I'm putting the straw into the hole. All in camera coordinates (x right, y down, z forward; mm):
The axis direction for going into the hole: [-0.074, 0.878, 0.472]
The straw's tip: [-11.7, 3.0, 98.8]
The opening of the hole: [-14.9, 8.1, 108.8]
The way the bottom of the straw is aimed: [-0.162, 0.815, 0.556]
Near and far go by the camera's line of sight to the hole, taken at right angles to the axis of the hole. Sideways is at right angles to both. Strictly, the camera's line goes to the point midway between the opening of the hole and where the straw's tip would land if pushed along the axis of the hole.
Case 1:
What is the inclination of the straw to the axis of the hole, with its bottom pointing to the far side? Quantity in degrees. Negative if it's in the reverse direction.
6.5

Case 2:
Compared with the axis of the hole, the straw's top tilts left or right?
Right

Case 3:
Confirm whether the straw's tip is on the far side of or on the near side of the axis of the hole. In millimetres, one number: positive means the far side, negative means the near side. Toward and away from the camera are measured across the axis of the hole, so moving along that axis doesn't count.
-6.6

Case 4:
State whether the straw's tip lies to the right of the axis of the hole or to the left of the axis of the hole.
Right
